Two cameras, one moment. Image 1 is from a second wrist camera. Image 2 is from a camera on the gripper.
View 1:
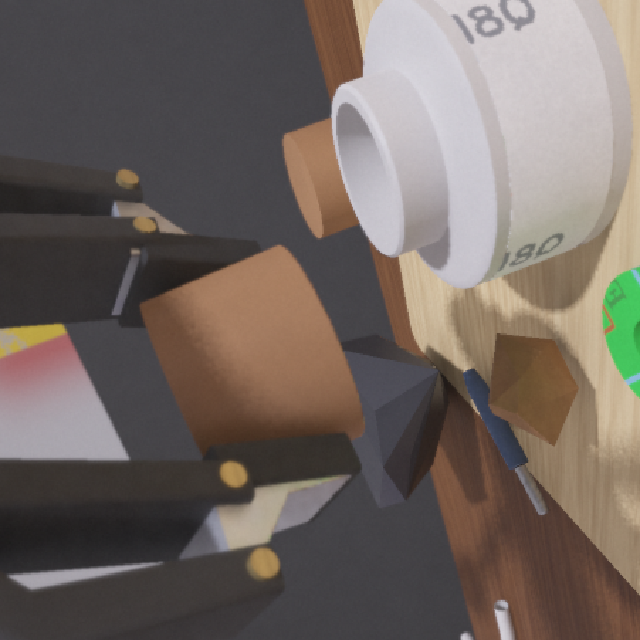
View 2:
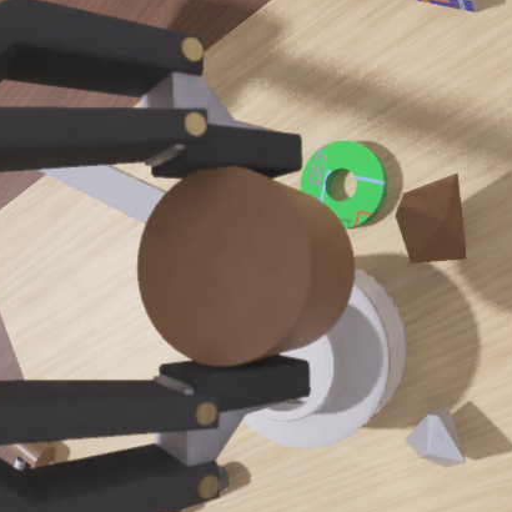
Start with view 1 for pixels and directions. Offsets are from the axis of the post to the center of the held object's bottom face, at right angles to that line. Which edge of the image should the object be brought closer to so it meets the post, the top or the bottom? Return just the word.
top

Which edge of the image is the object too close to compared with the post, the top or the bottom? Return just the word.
bottom

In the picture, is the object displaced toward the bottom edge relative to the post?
Yes

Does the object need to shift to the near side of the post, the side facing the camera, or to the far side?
far

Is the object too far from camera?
No

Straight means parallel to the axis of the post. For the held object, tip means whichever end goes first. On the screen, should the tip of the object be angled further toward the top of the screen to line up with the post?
No

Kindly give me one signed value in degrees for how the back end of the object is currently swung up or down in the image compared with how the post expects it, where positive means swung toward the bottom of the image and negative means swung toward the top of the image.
+2°

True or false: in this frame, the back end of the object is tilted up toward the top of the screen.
False
